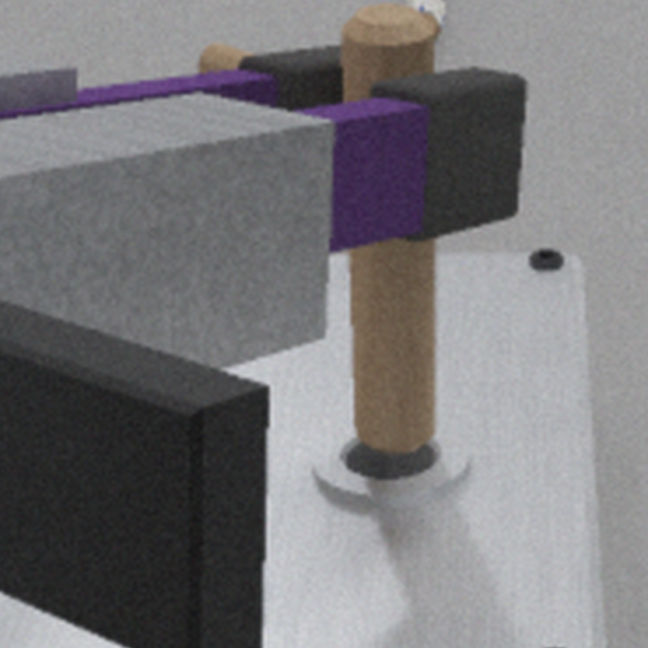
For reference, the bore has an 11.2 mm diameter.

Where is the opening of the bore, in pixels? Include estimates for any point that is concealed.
[390, 453]

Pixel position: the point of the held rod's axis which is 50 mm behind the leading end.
[388, 48]

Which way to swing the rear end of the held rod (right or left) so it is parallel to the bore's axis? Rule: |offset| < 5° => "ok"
ok

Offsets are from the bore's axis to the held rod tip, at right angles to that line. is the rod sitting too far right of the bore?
yes

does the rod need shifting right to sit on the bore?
no

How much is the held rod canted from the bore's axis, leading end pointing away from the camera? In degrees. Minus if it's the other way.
1

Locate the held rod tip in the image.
[395, 439]

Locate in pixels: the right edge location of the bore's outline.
[435, 450]

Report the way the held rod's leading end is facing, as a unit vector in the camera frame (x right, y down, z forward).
[0.00, 0.84, 0.54]

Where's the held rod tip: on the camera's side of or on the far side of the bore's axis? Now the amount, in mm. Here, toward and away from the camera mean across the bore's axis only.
Far side, 0.9 mm

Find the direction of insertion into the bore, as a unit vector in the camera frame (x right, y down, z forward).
[0.02, 0.85, 0.53]

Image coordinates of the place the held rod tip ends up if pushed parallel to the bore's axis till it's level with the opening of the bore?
[396, 449]
